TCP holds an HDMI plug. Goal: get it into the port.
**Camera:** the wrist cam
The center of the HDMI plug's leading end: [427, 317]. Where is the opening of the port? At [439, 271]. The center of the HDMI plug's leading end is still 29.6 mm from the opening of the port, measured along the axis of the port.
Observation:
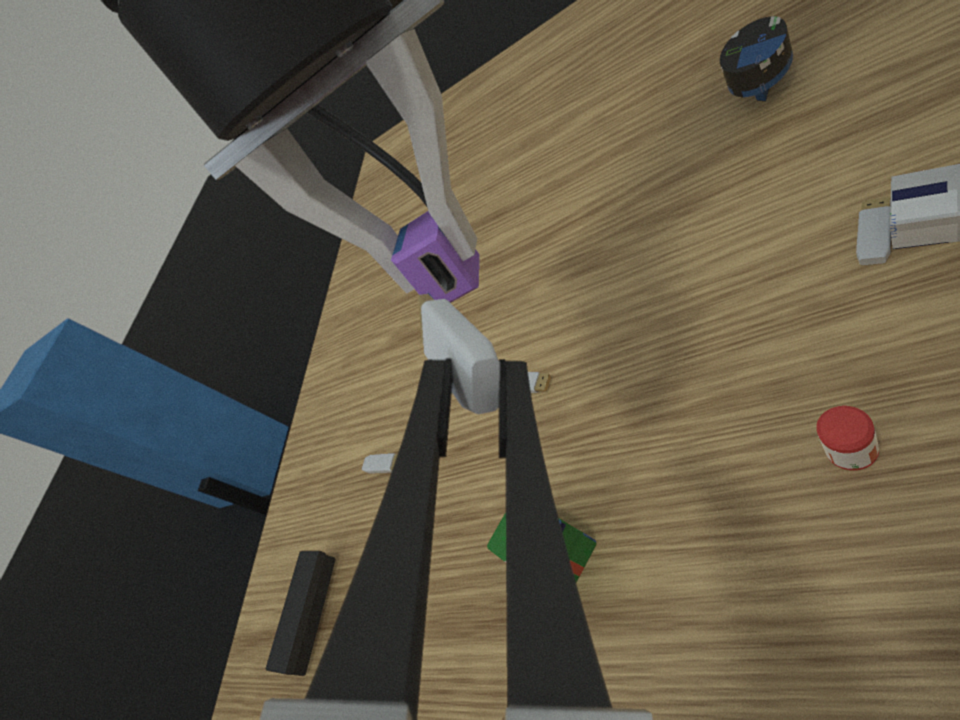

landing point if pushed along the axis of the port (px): [435, 265]
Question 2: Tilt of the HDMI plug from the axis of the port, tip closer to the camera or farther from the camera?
farther
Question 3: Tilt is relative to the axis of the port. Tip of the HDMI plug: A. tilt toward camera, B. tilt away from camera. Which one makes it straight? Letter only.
A
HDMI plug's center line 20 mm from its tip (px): [448, 342]
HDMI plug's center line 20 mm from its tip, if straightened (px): [420, 362]
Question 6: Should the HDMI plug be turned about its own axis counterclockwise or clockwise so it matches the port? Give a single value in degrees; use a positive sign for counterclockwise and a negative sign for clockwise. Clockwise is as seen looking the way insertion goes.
34
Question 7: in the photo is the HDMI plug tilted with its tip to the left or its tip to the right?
left
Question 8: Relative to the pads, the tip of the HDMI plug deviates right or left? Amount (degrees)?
22° left
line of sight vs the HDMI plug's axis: 24°
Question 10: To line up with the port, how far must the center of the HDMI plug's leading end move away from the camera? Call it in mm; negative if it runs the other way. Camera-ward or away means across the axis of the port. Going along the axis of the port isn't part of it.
2
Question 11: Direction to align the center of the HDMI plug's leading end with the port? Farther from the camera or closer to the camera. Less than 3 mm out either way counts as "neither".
neither
